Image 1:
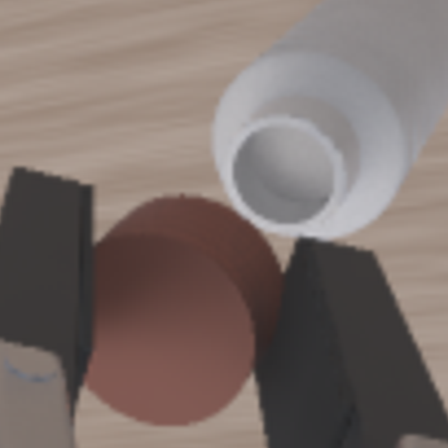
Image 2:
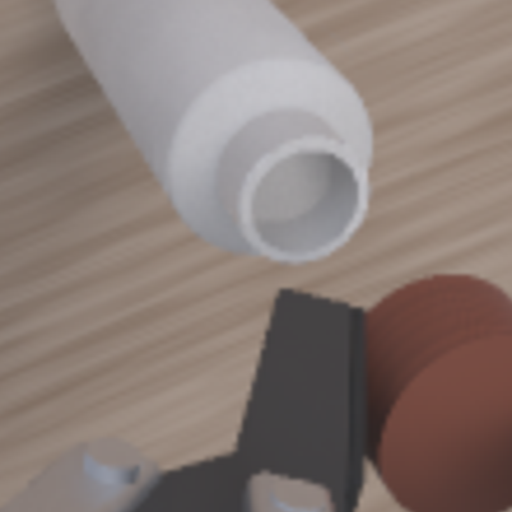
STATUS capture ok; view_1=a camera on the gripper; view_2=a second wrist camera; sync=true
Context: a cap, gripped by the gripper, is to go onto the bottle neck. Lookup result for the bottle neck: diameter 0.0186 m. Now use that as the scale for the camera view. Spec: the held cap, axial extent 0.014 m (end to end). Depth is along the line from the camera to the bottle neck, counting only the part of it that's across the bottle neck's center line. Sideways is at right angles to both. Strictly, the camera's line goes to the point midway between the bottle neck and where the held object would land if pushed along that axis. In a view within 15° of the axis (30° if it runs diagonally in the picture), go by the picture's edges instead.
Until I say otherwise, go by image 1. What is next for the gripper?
It's lined up and straight, so guide it straight on.
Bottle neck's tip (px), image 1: (282, 175)
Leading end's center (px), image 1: (192, 285)
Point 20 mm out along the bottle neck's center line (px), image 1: (245, 220)
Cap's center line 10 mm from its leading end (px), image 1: (165, 317)
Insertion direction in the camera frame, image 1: [0.36, -0.29, 0.89]
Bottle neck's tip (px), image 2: (305, 202)
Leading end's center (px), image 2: (430, 365)
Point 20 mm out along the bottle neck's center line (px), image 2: (357, 270)
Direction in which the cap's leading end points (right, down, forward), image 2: [-0.36, -0.46, 0.81]
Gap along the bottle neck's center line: 0.044 m
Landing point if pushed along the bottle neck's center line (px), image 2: (305, 202)
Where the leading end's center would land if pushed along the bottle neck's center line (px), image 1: (283, 176)
